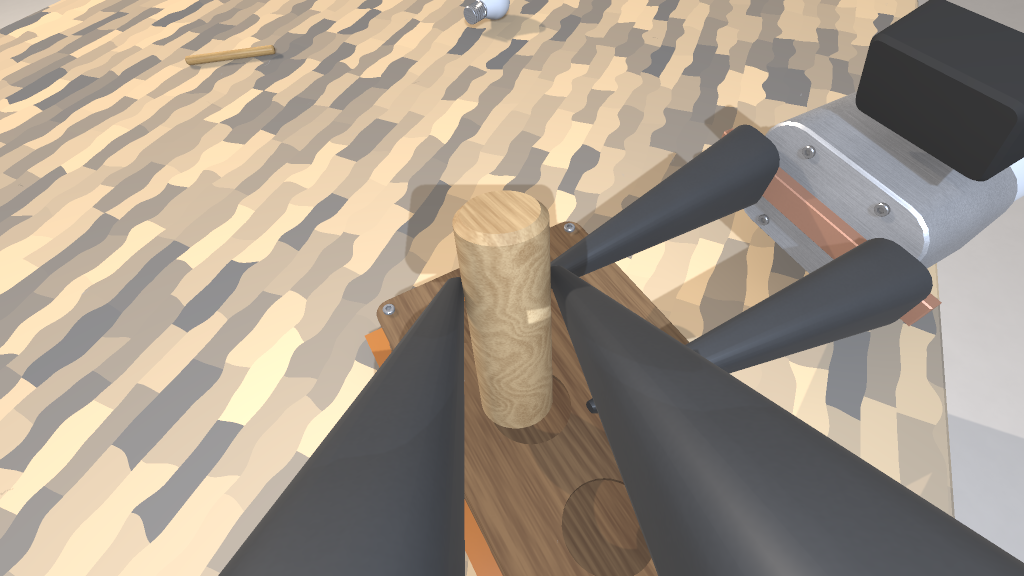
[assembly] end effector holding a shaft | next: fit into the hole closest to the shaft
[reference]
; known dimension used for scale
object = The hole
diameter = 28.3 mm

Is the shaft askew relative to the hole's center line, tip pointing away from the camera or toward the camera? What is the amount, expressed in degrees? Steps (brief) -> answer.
Tip at (517, 401)
50 mm back along its center line: (506, 285)
If it were straight, that would be at (512, 315)
The difference has a component of 32.6 px away from the camera
At about 3.1 px/mm, that's 32.6 / 3.1 = 10.5 mm
Its rear end leans asin(10.5 / 50) = 12° that way, so its tip points toward the camera
Final answer: toward, 12°
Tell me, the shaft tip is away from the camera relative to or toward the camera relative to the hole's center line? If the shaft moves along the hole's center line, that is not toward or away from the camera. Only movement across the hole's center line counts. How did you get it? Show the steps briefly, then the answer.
Tip at (517, 401), hole at (530, 404)
Gap along the axis ≈ 9.1 mm
Pushed straight in, it lands at (517, 413)
Its miss has a component of 8.4 px toward the camera
Scale that way ≈ 2.7 px/mm
Offset = 8.4 / 2.7 = 3.1 mm
Final answer: toward
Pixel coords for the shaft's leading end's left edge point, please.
(488, 403)
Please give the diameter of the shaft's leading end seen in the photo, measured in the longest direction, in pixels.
58 px
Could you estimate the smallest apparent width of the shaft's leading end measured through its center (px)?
47 px
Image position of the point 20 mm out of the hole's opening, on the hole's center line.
(530, 377)
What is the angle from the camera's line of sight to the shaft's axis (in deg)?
37°
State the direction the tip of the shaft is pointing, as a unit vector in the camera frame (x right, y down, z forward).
[0.06, 0.76, 0.64]
